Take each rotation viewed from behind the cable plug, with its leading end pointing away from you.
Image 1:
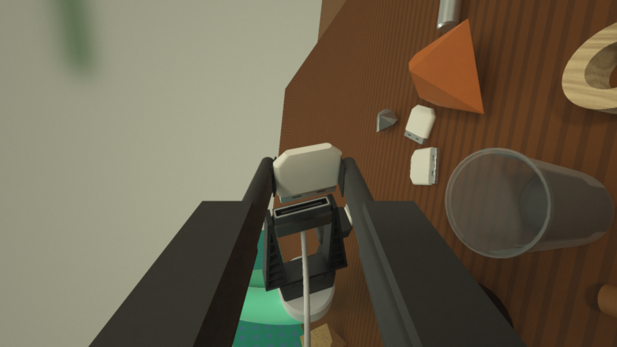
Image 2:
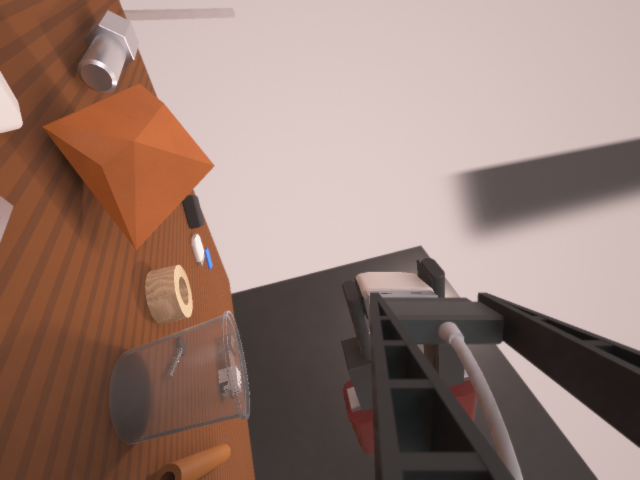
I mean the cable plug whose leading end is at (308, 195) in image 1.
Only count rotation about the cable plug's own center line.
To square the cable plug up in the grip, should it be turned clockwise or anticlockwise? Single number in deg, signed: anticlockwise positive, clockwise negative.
-16.7
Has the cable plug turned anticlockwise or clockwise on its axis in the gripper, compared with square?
Anticlockwise
